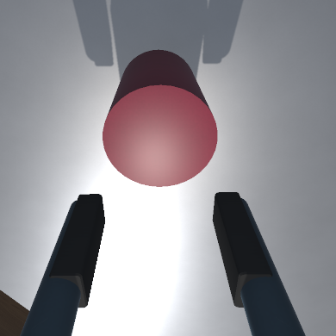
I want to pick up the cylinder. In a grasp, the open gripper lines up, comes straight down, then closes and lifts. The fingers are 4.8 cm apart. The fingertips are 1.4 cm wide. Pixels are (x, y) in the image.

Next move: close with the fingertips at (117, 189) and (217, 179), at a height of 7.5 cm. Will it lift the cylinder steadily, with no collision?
No
